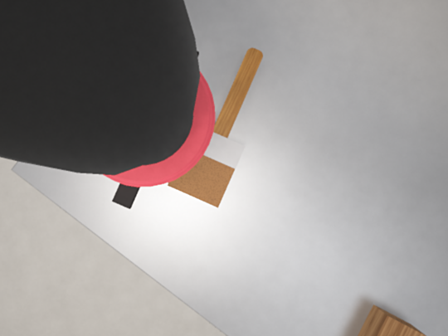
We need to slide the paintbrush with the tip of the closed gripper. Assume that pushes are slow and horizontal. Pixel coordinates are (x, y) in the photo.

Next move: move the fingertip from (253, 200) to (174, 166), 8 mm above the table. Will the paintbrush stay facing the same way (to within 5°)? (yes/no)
no
